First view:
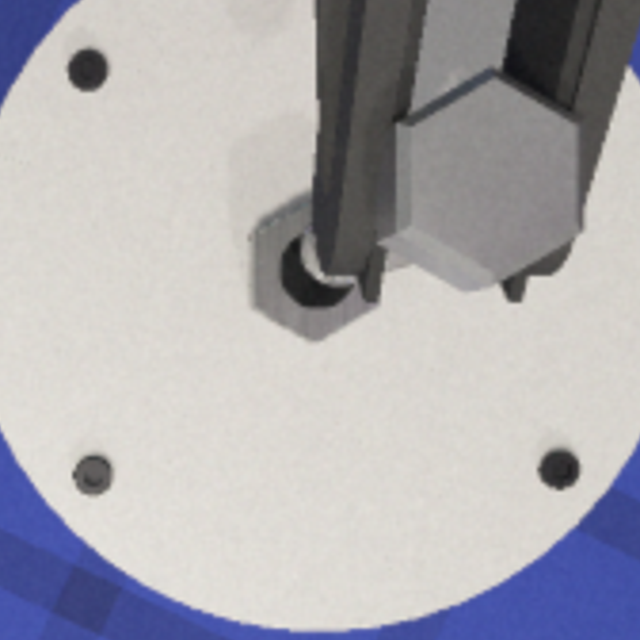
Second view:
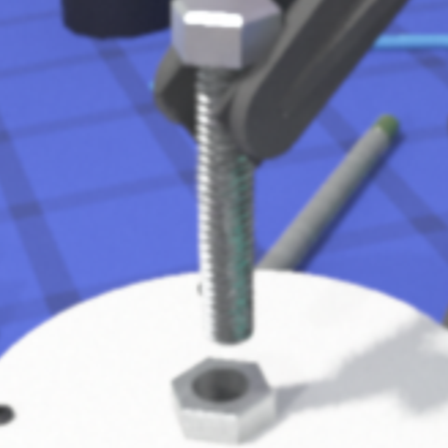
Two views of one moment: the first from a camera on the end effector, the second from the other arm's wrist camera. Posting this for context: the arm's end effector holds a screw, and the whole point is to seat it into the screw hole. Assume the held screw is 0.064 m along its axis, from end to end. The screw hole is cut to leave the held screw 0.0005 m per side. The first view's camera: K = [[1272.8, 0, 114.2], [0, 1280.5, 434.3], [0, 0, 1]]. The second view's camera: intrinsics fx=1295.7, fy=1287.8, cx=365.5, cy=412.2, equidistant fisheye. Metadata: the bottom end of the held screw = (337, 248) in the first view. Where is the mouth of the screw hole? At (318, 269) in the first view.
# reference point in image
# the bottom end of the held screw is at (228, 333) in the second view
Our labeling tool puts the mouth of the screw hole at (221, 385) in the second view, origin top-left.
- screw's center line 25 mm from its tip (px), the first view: (381, 228)
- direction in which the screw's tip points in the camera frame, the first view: [-0.02, -0.05, 1.00]
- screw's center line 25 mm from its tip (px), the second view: (227, 215)
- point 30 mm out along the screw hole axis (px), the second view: (213, 249)
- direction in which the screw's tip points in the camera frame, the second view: [-0.05, 0.79, 0.61]
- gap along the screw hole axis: 11.0 mm
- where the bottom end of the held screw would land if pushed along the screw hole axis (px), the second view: (231, 380)
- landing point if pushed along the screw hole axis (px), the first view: (322, 253)
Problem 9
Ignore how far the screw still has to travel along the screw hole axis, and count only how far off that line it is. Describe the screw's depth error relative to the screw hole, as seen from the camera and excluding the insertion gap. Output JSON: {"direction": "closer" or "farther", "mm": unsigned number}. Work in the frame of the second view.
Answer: {"direction": "farther", "mm": 1.1}
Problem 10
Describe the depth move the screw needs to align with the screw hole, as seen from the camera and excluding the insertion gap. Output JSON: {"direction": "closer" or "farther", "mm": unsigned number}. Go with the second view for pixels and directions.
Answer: {"direction": "closer", "mm": 1.1}
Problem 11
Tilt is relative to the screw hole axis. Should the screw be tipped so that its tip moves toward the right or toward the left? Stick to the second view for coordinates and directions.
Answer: Its tip should move toward the right.
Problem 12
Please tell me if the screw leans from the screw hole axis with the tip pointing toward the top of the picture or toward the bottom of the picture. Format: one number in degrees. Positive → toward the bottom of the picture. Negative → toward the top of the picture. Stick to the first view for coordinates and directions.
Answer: 2
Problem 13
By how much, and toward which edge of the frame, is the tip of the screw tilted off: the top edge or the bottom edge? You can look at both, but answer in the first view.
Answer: 2° toward the bottom edge
